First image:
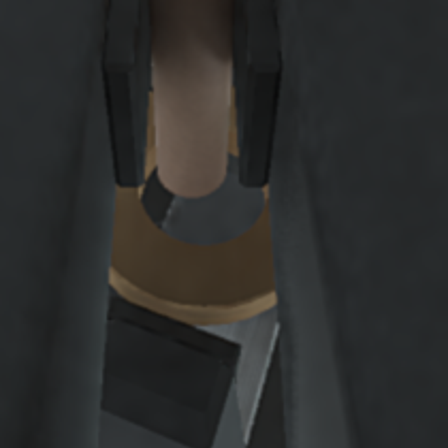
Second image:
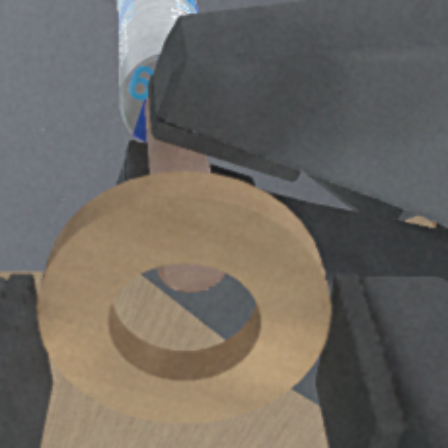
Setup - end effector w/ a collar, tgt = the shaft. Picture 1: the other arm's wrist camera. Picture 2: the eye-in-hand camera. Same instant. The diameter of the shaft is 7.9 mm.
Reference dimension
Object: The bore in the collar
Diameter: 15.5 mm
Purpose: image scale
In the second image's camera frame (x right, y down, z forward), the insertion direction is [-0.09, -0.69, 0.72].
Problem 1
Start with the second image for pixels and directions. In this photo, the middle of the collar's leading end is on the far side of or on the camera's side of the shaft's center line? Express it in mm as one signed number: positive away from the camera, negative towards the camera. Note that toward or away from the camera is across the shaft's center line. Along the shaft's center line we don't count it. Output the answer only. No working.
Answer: 0.9
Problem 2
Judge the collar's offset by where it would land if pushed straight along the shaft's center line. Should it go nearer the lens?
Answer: Yes
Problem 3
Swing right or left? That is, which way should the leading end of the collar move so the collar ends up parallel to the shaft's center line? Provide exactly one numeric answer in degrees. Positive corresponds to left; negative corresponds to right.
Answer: 4
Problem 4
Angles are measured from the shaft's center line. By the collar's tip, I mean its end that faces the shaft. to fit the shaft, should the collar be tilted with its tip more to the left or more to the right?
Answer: left
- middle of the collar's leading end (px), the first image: (203, 182)
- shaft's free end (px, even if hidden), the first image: (192, 170)
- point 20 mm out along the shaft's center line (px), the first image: (192, 257)
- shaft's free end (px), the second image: (193, 268)
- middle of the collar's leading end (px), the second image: (184, 296)
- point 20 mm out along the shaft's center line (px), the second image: (212, 406)
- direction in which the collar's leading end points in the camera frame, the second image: [-0.01, -0.67, 0.74]
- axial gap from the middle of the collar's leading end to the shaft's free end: 3.5 mm
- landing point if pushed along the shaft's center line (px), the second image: (182, 276)
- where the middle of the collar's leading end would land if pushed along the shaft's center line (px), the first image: (203, 164)
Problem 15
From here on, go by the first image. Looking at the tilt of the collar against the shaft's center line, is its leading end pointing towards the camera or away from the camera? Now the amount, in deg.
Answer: towards, 5°
